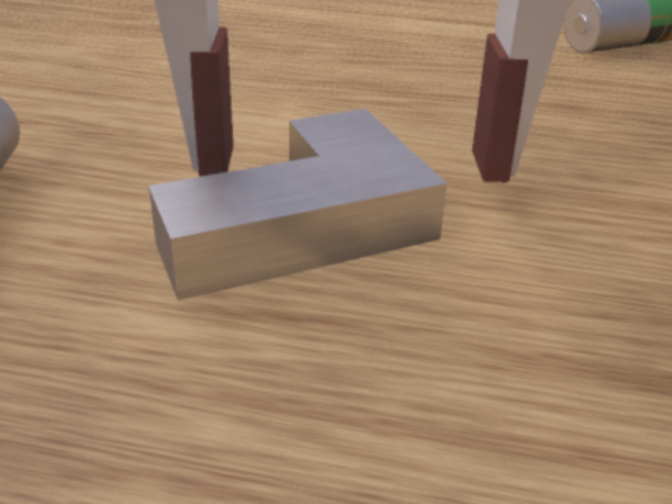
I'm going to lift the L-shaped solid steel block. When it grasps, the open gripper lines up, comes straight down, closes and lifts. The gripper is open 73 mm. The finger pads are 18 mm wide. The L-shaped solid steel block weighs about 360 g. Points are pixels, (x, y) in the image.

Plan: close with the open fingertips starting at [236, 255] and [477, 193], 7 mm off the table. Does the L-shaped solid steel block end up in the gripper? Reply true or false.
false
